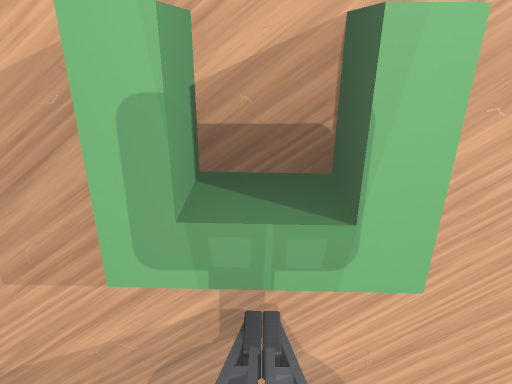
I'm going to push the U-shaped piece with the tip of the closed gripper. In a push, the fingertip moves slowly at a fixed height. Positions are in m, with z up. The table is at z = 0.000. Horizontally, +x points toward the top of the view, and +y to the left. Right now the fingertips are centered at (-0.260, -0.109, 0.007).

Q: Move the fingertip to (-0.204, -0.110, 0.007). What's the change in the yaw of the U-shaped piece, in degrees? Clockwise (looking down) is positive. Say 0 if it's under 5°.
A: 0

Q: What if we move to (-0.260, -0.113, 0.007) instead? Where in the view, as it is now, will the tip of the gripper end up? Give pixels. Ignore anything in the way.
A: (275, 323)

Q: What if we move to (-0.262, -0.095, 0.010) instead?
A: (218, 333)
